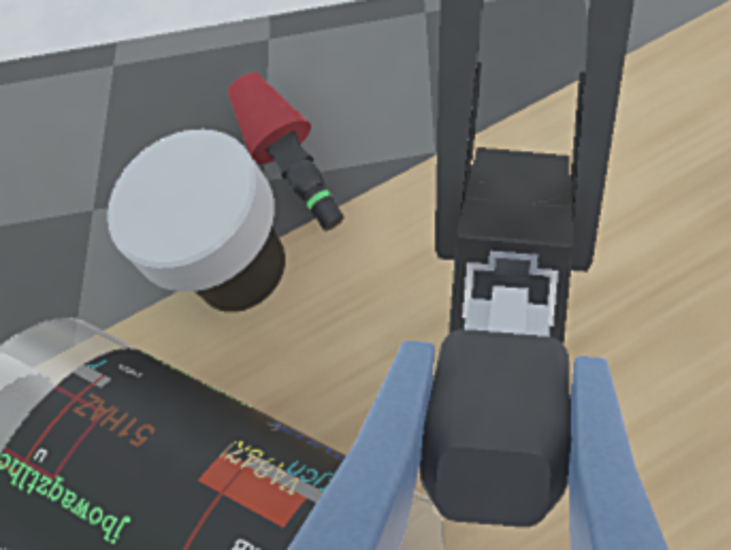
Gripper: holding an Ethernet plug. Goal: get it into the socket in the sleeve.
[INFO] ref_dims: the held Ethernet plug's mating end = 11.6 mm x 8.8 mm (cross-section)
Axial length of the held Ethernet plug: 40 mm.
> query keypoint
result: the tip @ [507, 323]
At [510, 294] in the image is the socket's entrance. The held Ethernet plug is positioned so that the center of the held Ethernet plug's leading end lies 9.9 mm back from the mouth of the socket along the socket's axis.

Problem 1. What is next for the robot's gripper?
It's lined up and straight, so push it straight in.
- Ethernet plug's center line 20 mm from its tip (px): [501, 393]
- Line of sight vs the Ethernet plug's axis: 25.4°
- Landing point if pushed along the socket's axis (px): [510, 294]
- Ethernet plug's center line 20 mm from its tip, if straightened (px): [501, 393]
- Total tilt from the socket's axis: 0.0°
